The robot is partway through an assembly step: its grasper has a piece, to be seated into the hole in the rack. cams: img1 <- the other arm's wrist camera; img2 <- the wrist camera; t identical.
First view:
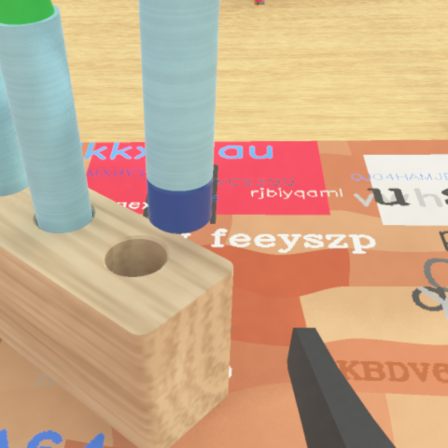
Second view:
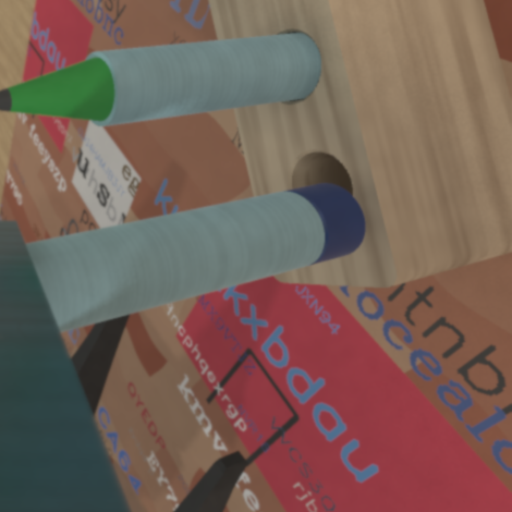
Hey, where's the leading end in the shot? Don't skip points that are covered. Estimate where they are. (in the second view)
(332, 219)

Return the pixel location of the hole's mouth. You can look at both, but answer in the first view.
(135, 255)

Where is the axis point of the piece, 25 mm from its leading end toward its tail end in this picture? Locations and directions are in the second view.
(244, 239)

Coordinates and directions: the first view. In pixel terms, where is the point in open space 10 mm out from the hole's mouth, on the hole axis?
(132, 224)

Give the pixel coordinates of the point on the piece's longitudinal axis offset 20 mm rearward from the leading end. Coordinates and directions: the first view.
(179, 145)

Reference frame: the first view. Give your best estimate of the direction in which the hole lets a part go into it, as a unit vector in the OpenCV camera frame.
[0.05, 0.68, 0.73]

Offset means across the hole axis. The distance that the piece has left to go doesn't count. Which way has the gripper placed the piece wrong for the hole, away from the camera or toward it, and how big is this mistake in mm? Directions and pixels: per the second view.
Toward the camera, 9.7 mm.

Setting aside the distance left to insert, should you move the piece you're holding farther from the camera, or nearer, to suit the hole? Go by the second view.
Farther

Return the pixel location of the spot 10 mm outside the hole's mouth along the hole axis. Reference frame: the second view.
(286, 193)

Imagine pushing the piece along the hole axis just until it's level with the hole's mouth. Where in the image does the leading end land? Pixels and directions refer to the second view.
(364, 211)

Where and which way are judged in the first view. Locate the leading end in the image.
(179, 218)

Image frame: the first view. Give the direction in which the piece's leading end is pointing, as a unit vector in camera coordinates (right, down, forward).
[0.03, 0.70, 0.71]

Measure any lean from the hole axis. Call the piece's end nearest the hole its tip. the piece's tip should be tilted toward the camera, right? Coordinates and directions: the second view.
yes

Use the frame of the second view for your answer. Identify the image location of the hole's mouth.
(318, 187)

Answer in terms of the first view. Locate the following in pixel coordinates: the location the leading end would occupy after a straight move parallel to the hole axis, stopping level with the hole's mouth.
(180, 247)
